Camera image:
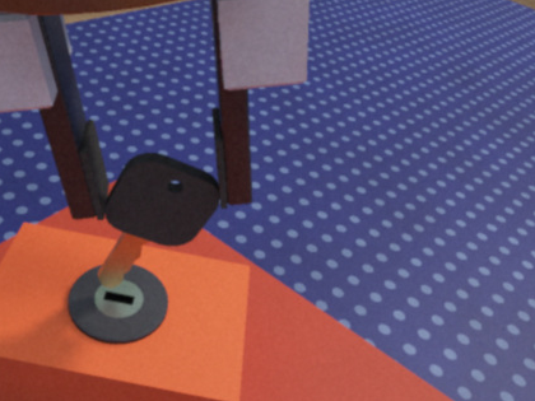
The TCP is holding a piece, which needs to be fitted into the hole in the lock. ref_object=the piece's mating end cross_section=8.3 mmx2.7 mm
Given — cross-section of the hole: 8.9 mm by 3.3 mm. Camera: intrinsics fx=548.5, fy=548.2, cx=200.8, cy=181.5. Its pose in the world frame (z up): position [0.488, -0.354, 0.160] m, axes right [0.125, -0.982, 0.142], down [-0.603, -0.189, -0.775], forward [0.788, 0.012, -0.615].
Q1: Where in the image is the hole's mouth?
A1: [119, 298]
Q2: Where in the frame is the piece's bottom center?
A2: [107, 283]
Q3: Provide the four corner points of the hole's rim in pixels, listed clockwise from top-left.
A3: [105, 291], [135, 296], [132, 305], [102, 299]
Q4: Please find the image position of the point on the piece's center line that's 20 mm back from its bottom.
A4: [135, 241]
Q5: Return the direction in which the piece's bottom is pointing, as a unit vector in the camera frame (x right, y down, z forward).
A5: [-0.47, 0.67, 0.57]
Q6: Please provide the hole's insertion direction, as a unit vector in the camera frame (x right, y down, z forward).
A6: [-0.14, 0.78, 0.62]
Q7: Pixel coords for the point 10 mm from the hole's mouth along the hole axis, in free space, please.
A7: [120, 275]
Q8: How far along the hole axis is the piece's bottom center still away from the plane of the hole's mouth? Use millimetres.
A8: 5.1 mm
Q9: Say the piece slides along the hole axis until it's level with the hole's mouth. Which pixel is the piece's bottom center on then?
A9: [107, 295]
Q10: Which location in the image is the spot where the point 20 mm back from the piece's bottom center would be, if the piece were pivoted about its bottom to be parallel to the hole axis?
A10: [110, 234]
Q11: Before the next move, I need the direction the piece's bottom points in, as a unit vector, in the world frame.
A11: [-0.02, 0.35, -0.94]
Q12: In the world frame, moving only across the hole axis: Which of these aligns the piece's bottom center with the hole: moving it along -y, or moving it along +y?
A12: -y
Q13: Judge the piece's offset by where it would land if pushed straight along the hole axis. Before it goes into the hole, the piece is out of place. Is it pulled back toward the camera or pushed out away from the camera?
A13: Pushed out
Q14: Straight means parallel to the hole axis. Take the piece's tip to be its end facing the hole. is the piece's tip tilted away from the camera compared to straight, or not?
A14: yes
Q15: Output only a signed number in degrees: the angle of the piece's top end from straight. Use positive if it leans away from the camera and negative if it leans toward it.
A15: -3
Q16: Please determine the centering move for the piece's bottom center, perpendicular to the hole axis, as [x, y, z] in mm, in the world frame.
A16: [-0.3, -3.7, 0.0]
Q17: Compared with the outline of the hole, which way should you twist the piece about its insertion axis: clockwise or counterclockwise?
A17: Twist it clockwise.
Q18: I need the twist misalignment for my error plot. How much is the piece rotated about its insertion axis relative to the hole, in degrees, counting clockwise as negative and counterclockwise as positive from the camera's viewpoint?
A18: 9°
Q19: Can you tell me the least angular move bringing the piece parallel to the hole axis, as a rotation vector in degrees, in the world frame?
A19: [-20, -1, 0]
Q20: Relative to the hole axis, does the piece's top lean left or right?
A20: right
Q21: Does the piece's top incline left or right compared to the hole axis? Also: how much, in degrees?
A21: 20° right
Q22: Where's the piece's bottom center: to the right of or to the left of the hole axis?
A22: left
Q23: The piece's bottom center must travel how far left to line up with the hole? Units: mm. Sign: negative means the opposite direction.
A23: -3.5
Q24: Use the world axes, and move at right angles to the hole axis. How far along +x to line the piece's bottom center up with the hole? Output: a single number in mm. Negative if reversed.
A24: -0.3
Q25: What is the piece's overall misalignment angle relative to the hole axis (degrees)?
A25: 20
